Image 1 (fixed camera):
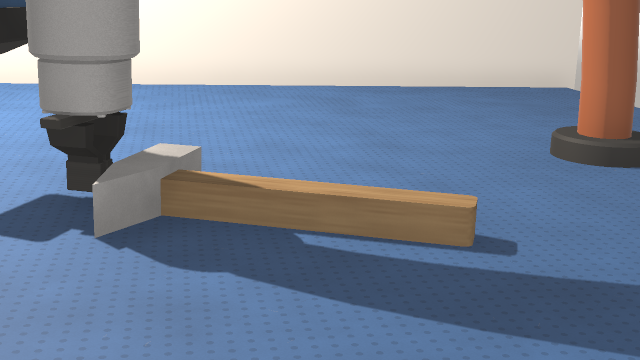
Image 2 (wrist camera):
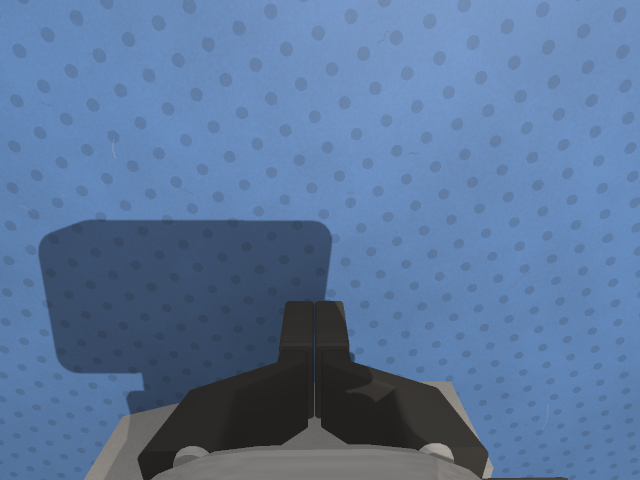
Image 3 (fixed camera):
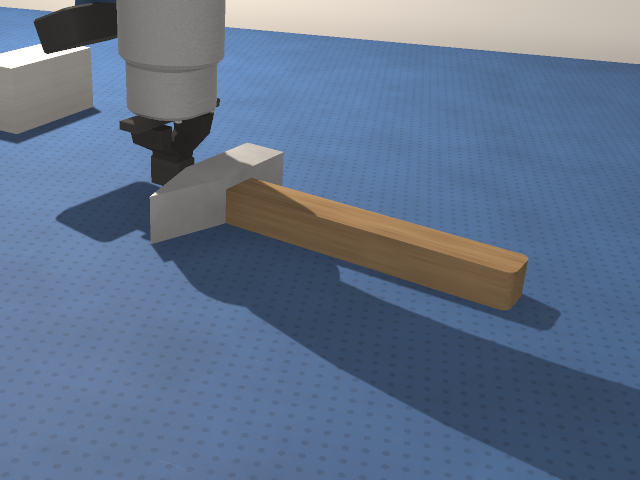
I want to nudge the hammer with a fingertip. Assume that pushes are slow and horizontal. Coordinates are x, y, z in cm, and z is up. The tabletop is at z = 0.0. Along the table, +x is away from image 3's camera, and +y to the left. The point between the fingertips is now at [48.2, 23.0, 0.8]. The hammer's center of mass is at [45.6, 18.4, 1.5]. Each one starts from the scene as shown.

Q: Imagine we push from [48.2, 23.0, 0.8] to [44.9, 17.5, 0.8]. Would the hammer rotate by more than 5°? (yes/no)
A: no

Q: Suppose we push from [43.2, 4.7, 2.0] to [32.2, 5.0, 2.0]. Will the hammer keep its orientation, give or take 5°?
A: No.

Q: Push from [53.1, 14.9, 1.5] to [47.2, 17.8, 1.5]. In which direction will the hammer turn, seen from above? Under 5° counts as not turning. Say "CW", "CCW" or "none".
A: none

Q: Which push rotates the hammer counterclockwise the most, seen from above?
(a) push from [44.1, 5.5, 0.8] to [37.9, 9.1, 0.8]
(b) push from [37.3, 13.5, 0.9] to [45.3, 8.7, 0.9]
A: (b)

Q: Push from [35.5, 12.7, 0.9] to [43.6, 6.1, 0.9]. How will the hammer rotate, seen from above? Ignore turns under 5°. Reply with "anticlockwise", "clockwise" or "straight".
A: anticlockwise

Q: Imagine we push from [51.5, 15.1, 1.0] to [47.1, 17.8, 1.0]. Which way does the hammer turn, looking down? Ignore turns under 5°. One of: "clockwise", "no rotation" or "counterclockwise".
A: no rotation

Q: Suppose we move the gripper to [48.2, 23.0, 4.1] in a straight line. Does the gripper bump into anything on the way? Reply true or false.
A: false

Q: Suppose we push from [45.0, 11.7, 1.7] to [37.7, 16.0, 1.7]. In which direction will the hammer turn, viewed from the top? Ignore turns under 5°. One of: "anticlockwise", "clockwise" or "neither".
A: clockwise

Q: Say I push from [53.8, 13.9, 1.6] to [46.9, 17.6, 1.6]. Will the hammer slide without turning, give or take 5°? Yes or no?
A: Yes

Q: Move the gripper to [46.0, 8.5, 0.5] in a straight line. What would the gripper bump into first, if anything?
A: The hammer

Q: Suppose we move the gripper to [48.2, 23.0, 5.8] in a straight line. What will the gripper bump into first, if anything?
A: Nothing
